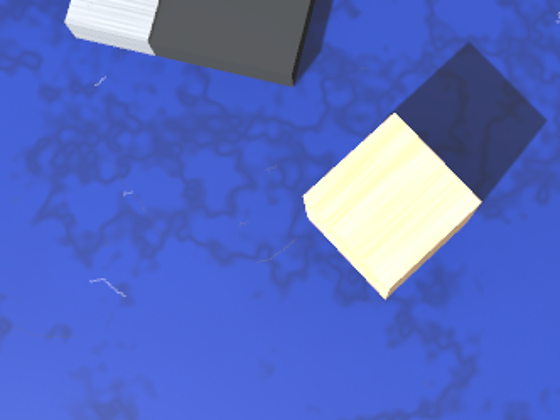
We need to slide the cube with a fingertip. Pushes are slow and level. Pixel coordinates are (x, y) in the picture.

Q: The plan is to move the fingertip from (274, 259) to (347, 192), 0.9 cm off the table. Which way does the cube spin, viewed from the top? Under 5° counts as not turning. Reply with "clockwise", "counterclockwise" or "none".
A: clockwise
